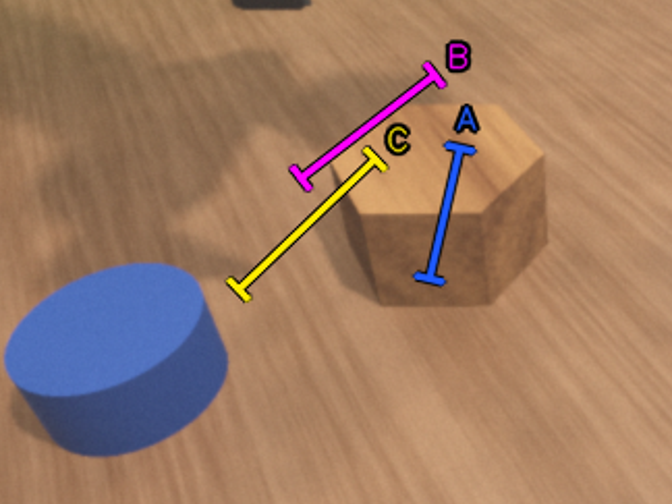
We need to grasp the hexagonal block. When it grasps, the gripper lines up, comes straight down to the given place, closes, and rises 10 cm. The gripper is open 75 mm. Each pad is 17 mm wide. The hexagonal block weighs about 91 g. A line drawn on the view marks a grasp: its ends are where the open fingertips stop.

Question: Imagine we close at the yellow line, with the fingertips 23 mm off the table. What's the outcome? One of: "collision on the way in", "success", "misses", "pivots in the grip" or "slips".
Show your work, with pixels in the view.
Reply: Open fingertips: [238, 289] and [375, 159]
Way in: a finger hits the hexagonal block at [387, 122].
Answer: collision on the way in
